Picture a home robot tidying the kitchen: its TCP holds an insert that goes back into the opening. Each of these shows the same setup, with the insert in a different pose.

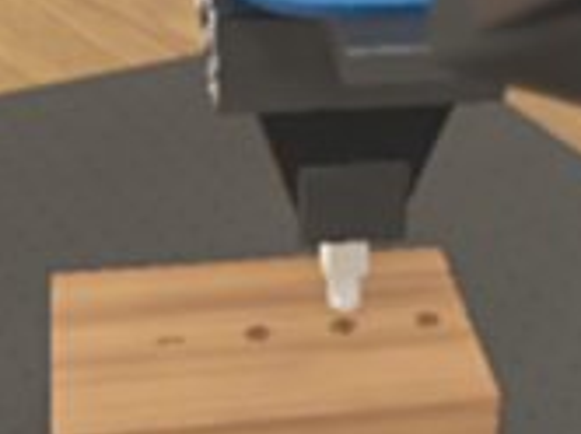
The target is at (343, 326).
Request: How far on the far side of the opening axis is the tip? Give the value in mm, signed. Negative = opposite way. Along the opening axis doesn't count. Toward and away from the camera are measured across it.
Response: 0
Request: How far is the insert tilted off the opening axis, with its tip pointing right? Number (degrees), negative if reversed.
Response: 0

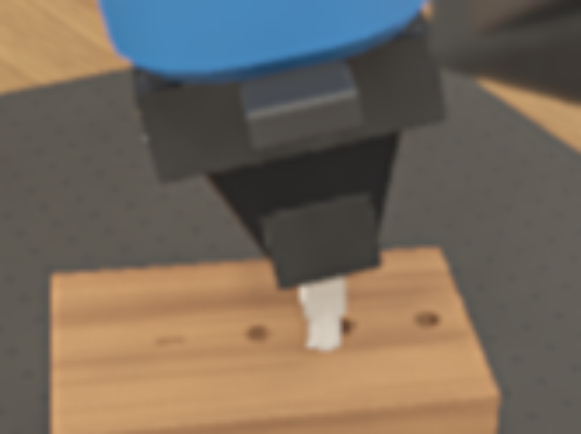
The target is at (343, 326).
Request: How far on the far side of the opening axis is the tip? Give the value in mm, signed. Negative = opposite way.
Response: -7
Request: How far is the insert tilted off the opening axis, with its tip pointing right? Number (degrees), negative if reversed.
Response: 1

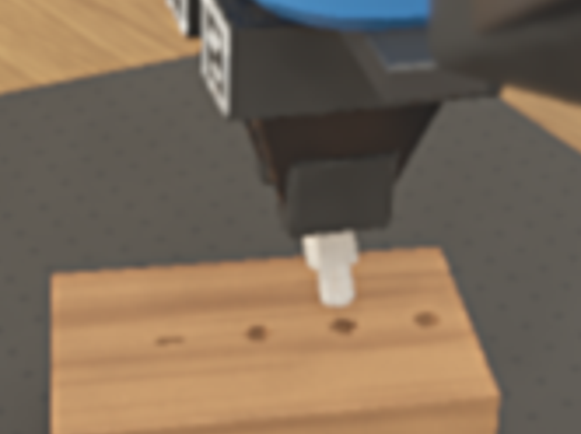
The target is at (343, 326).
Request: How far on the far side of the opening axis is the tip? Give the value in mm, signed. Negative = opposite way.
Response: -2
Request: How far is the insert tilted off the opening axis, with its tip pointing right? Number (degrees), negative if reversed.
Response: 8

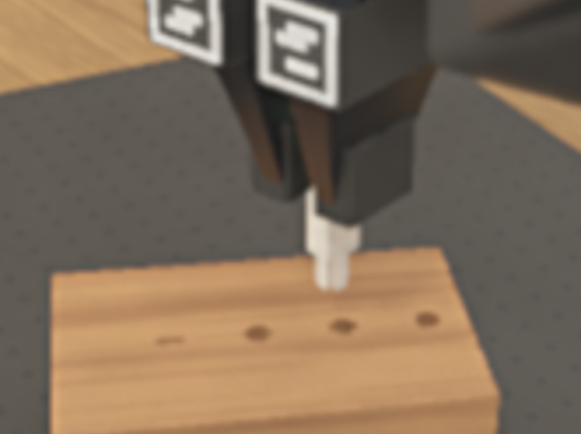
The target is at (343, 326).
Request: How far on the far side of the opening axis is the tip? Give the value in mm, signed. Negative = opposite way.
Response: -1
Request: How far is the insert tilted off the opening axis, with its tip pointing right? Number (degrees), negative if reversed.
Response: 0

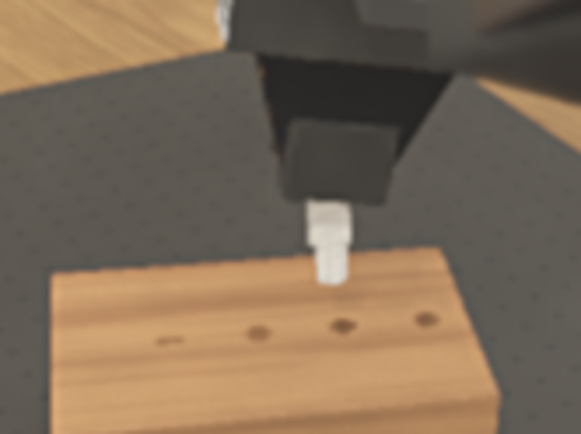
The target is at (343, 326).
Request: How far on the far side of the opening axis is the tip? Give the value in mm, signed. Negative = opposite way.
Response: -2
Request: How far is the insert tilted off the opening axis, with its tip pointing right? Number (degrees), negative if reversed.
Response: 4

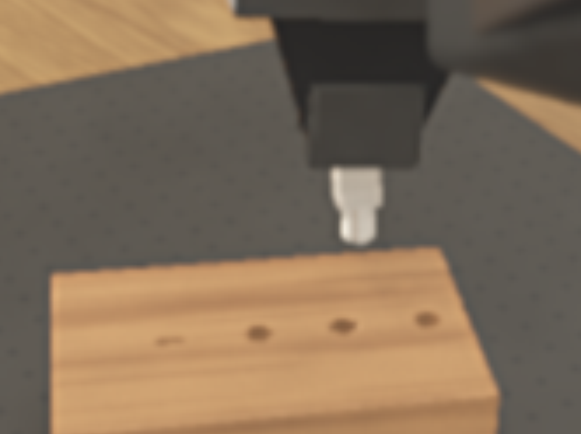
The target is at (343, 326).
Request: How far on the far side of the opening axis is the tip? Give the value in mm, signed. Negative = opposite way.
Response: -1
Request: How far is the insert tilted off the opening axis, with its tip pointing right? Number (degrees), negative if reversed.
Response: 3

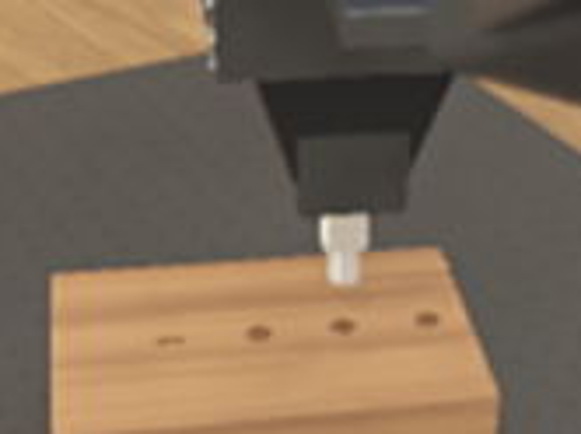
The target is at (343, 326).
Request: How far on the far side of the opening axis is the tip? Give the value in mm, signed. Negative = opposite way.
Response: 0
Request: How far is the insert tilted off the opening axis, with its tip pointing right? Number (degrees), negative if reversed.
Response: 0

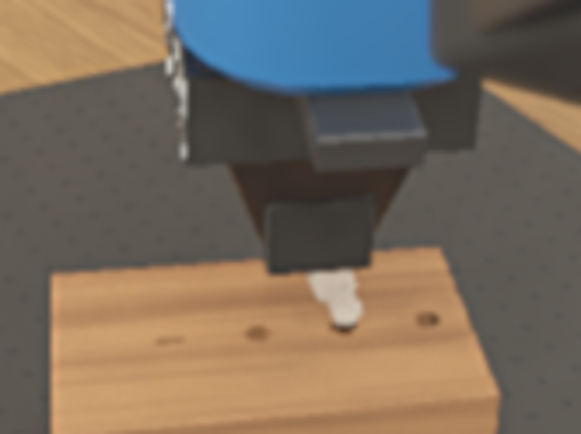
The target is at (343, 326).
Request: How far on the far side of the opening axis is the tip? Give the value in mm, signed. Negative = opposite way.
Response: 0
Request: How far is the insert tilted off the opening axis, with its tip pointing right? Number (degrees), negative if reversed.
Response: 21
